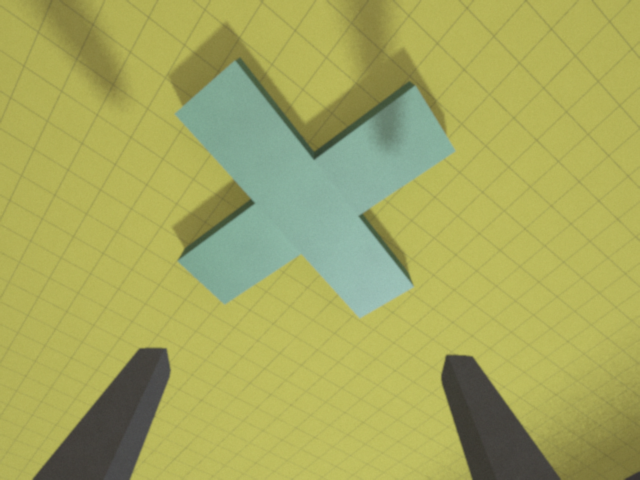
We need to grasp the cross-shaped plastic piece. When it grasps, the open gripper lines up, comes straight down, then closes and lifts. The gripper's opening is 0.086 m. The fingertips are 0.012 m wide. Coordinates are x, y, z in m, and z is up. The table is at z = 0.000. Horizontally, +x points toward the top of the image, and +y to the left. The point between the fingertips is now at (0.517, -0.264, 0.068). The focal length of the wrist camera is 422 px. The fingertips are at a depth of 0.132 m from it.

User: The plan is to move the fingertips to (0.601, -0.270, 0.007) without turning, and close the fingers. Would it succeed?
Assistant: No.

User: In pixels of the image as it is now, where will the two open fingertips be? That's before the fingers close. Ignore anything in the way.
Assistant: (196, 45) and (446, 55)

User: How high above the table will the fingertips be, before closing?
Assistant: 0.007 m
